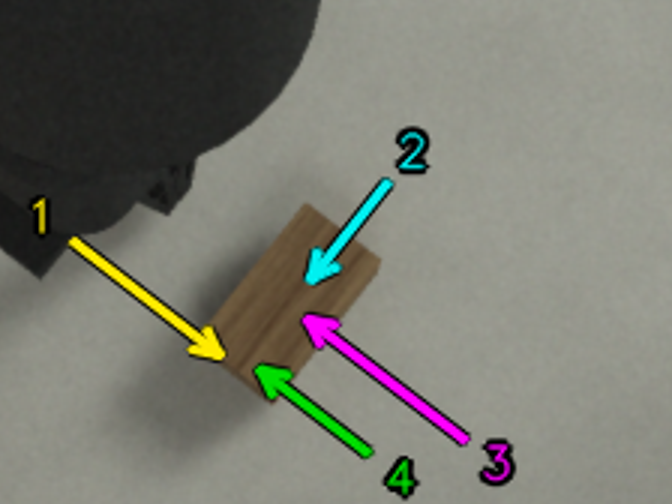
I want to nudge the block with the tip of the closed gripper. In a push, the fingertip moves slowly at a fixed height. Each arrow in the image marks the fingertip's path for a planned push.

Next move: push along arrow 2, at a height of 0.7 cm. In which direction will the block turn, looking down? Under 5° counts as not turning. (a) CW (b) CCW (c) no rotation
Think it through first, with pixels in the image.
The push goes from (386, 183) to (311, 278).
In the image, it goes mostly down.
The center of mass is at (289, 305).
The push's line passes through the center of mass.
Pushing down, through the center of mass, slides it with almost no turn.
Answer: c
